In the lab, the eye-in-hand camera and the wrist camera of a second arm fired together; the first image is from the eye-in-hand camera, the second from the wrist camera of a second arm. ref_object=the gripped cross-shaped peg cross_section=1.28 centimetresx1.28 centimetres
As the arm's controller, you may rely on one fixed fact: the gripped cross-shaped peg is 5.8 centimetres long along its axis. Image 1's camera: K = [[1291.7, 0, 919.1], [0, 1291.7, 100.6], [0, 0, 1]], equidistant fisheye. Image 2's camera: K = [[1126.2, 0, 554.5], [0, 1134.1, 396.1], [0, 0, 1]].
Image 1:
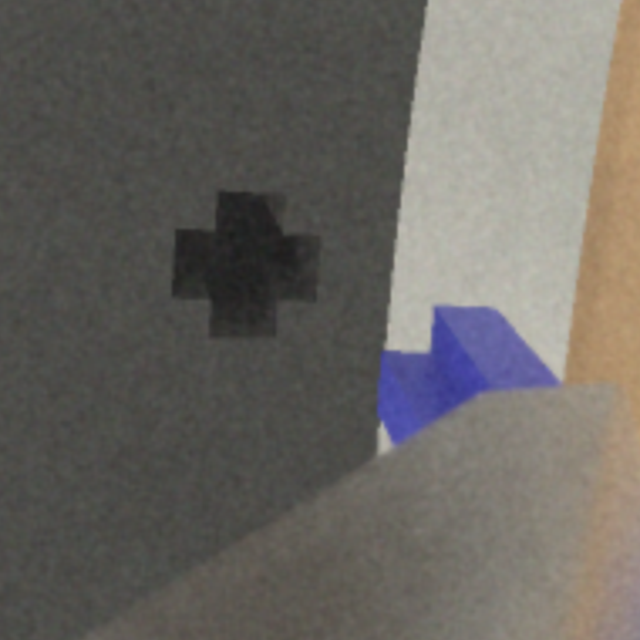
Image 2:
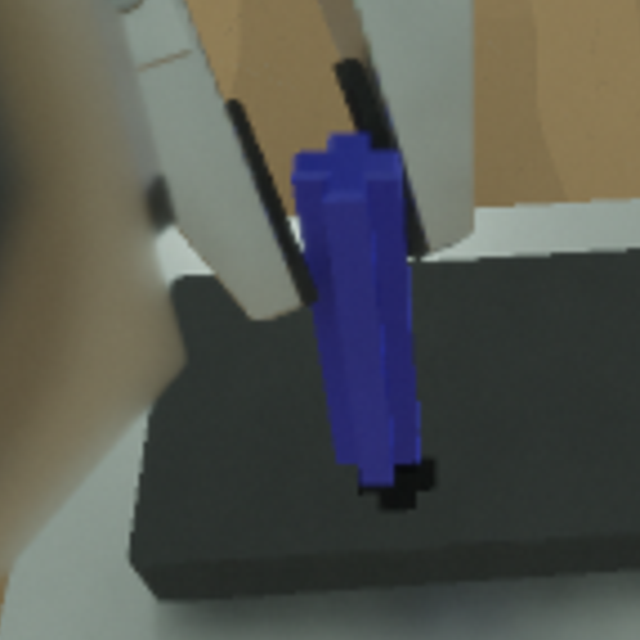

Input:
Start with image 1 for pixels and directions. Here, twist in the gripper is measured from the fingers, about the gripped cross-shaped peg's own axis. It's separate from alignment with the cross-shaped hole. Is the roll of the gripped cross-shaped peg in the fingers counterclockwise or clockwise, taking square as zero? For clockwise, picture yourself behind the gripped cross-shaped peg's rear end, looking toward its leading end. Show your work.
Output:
Across its leading end, its midline runs from [387, 378] to [523, 382]
Square in the fingers, that would run from [391, 405] to [520, 355]
So it's rolled about 24° clockwise
So: Clockwise

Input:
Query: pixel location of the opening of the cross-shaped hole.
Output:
[246, 266]

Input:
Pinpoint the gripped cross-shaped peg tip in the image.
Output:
[456, 380]

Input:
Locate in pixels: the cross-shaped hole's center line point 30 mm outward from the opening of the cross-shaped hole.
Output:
[312, 398]

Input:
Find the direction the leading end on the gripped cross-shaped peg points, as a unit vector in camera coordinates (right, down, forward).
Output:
[-0.53, -0.14, 0.83]

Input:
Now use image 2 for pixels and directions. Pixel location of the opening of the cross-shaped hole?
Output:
[397, 476]

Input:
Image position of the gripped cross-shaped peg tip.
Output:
[379, 453]

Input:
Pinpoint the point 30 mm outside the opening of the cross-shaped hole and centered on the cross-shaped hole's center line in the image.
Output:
[374, 385]

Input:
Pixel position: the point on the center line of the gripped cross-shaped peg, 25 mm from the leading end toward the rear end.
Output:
[367, 346]

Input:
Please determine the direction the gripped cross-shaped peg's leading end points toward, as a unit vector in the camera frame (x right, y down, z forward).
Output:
[-0.05, 0.64, 0.77]

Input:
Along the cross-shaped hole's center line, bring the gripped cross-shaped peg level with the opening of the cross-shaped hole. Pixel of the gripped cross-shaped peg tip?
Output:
[400, 535]

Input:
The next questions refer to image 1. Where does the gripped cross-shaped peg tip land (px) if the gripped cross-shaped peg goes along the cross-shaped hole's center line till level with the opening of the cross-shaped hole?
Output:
[366, 263]
